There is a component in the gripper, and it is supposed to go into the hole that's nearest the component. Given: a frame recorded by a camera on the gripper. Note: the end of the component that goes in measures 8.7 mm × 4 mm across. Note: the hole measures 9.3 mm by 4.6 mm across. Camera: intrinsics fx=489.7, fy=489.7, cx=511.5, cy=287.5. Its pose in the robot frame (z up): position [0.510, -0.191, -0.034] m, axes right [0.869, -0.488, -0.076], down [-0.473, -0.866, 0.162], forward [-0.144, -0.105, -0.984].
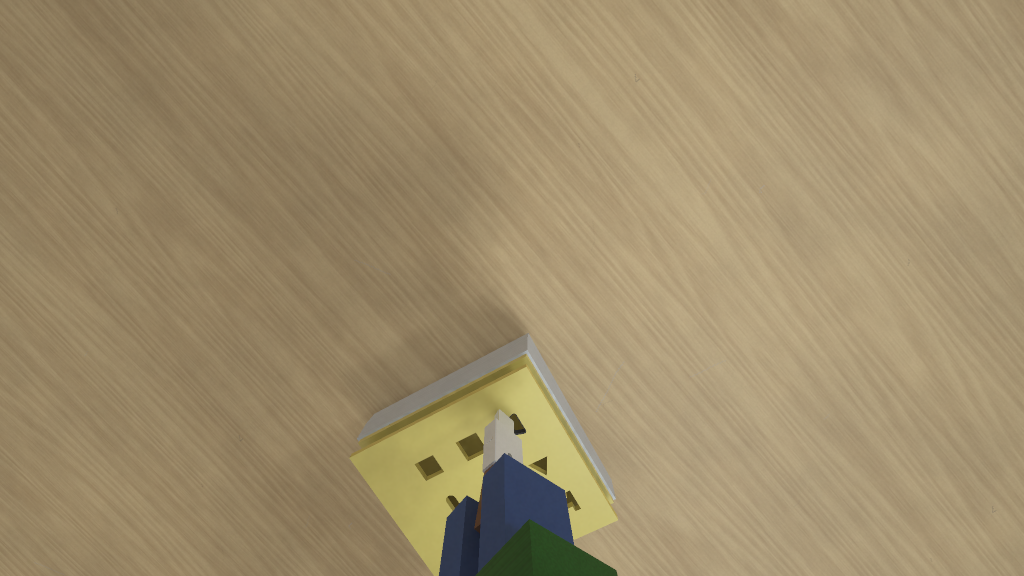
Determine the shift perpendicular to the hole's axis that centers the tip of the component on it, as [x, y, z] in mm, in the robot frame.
[2.6, -5.6, -0.5]
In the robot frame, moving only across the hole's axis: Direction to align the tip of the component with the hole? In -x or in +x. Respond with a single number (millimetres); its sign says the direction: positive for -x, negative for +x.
-3
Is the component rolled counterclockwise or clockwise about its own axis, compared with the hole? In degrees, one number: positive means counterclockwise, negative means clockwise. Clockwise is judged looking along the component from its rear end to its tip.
15
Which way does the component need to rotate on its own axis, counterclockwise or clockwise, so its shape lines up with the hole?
Clockwise
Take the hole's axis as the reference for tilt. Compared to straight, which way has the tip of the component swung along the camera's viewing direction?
Toward the camera
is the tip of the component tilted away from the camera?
no
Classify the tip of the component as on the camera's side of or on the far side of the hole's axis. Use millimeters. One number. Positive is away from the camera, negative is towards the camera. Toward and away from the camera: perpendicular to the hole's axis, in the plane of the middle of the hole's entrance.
-3
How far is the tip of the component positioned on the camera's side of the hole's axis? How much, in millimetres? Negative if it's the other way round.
3
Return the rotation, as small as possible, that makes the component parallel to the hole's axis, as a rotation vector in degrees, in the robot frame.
[-5, 0, 0]
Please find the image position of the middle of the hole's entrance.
(515, 425)
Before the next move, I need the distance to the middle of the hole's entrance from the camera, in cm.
20.9 cm
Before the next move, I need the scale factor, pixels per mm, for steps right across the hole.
2.4
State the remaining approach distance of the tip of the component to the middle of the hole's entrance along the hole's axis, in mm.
0 mm
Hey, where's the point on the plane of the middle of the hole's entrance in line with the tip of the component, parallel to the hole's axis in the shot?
(503, 417)
